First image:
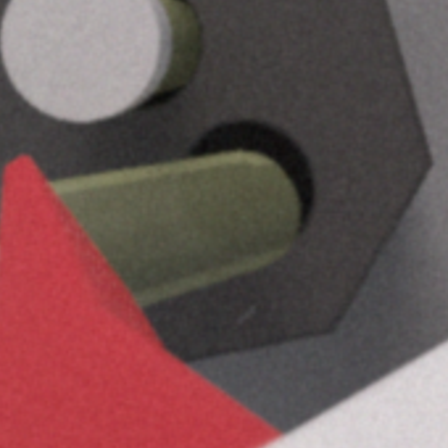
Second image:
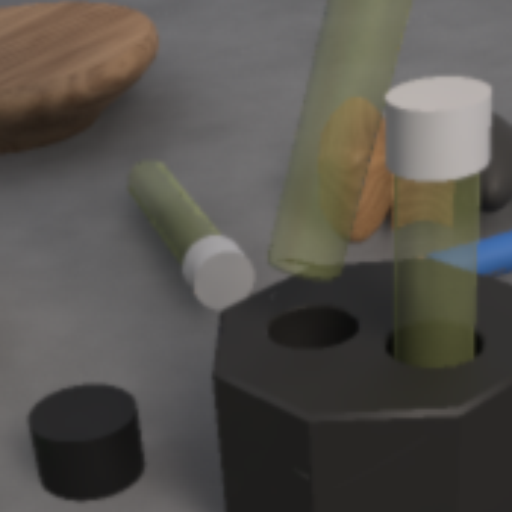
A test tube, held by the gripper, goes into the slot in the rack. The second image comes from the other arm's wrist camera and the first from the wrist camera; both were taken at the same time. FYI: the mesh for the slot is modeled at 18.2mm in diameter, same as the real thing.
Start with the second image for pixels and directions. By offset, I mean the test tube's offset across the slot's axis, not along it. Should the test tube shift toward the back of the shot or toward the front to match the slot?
Toward the front
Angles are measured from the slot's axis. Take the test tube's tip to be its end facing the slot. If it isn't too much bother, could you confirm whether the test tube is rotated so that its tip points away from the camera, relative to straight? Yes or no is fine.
No
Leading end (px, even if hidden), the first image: [247, 209]
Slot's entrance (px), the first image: [245, 188]
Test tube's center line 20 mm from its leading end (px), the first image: [181, 225]
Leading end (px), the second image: [302, 269]
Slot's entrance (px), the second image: [312, 326]
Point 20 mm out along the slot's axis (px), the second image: [308, 232]
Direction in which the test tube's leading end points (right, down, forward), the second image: [-0.18, 0.88, 0.45]
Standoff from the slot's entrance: 12 mm
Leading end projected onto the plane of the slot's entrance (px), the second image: [305, 324]
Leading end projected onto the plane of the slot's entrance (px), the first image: [252, 200]
